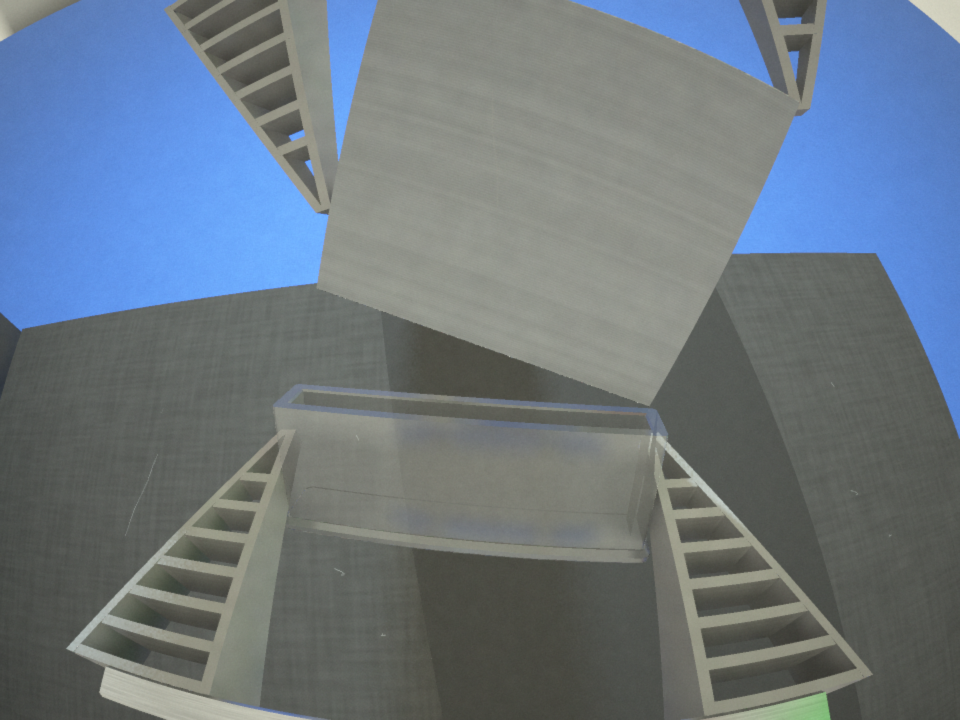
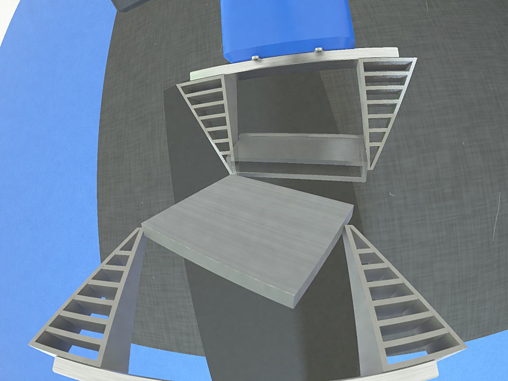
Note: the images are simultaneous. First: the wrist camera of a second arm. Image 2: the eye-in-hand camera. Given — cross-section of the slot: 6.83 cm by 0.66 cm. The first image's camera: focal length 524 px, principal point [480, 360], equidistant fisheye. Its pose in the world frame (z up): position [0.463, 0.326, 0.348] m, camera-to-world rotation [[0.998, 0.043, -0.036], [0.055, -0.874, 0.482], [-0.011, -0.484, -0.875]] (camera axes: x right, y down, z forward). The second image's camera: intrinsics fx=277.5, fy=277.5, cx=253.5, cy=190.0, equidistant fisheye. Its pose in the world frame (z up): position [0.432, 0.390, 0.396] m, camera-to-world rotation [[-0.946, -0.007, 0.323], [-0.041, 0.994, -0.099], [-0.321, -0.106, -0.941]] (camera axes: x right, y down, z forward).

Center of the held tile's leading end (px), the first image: [485, 339]
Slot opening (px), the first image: [465, 409]
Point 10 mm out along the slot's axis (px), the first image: [466, 358]
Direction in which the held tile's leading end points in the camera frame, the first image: [-0.28, 0.80, 0.53]
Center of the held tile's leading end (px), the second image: [286, 193]
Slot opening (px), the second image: [294, 169]
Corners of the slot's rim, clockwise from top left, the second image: [231, 161], [362, 166], [361, 177], [233, 171]
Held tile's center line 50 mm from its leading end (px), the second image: [223, 244]
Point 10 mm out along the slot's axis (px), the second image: [291, 179]
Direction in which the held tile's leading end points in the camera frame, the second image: [0.54, -0.36, 0.76]
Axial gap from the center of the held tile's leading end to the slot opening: 11.6 mm
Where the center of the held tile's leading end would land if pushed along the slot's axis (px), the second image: [290, 180]
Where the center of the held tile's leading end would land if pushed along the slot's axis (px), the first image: [483, 396]
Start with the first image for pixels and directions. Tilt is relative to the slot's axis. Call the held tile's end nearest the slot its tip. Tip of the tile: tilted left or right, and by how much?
Left by 15°
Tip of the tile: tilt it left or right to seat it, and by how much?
Right by 15°
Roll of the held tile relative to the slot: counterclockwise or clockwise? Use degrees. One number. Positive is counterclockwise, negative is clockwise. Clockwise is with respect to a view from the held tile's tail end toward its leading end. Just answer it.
-2
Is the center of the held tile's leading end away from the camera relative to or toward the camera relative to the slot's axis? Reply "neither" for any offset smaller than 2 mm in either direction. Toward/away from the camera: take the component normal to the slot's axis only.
Away
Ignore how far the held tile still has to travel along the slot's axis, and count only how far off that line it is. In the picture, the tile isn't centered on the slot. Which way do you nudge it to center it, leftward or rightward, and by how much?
Leftward, 3.3 mm
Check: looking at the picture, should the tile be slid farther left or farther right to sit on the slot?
Farther left
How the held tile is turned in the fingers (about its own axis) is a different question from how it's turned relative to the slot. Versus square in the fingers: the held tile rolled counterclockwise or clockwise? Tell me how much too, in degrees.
Clockwise, 1°
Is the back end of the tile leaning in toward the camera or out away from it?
toward
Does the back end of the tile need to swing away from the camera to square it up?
Yes
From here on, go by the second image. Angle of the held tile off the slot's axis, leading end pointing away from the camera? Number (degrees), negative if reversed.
7
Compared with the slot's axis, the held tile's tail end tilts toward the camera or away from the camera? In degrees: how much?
Toward, 7°
